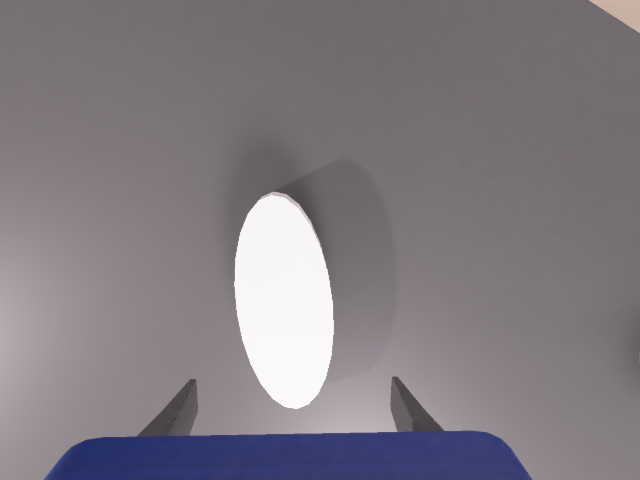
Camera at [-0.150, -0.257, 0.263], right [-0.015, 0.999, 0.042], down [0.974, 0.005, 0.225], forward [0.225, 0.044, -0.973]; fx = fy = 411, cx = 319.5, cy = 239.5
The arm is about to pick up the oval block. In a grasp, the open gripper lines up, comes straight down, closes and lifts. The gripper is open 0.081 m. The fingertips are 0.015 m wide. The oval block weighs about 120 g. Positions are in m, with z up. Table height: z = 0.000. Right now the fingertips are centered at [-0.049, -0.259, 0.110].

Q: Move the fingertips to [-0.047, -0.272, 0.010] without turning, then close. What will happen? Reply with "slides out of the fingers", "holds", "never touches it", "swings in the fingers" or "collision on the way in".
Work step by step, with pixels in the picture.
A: Open fingertips: [216, 306] and [340, 306]
Their height above the table: 0.010 m
Way in: clear.
The fingers overlap it by 0.009 m from their tips.
Width at the pads: 0.060 m
Once gripped, the pads press on it head-on.
Weight: about 120 g
Center of mass: [285, 303], 0.002 m horizontally from the middle of where it's gripped
The pads can hold that.
Answer: holds

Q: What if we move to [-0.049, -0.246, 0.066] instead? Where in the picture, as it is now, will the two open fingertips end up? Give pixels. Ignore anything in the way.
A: [245, 344] and [399, 343]

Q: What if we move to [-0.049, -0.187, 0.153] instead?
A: [392, 471] and [636, 466]

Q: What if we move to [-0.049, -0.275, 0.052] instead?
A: [193, 333] and [340, 332]

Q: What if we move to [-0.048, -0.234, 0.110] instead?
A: [258, 395] and [449, 393]

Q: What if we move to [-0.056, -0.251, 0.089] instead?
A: [226, 353] and [400, 352]

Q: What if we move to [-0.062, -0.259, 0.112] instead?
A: [194, 367] and [393, 365]

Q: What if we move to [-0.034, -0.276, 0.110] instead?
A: [158, 426] and [349, 422]

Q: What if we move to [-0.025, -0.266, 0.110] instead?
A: [183, 445] and [372, 441]
